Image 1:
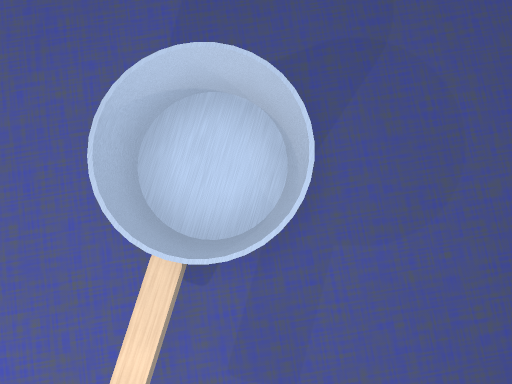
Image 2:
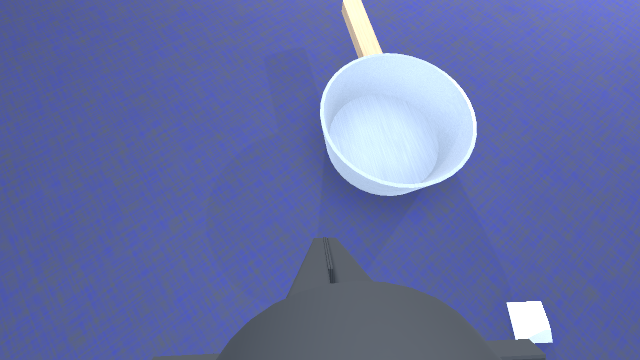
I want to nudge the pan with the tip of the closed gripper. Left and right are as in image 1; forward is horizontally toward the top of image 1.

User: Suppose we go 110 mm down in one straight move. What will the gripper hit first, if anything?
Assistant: The table
